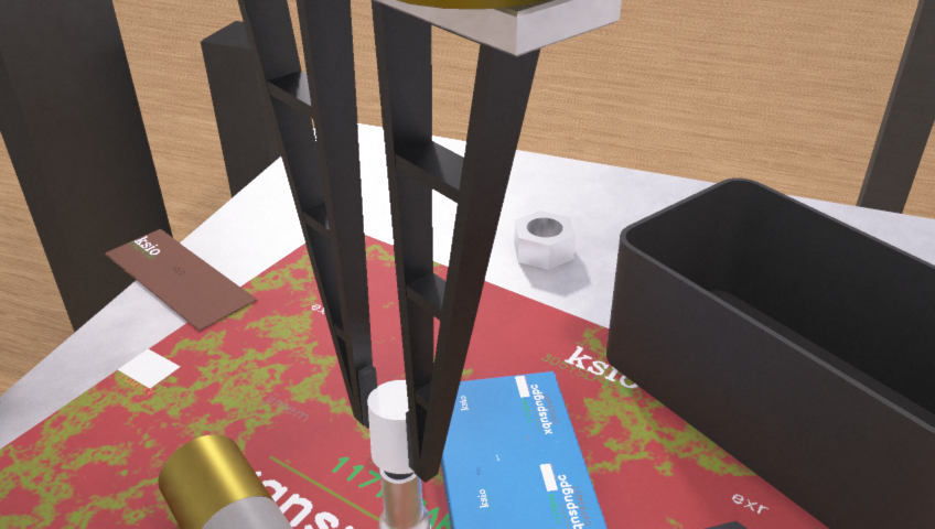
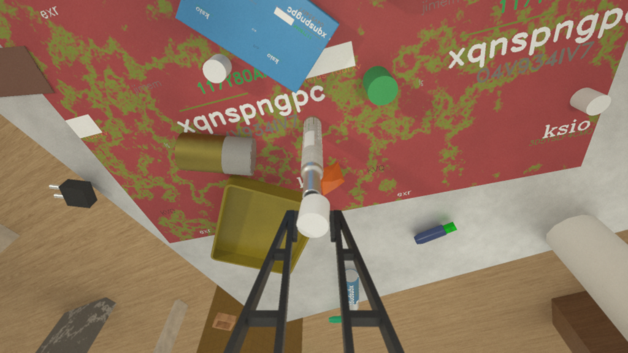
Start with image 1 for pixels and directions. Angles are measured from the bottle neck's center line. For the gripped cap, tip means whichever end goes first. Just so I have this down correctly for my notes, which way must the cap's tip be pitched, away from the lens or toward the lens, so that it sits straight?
Away
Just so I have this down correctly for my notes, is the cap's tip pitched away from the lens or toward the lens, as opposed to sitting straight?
Toward
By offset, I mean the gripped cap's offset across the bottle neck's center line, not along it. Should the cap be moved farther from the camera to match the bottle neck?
Yes
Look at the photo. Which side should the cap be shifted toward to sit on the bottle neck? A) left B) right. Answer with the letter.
A
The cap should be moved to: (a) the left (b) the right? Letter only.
a
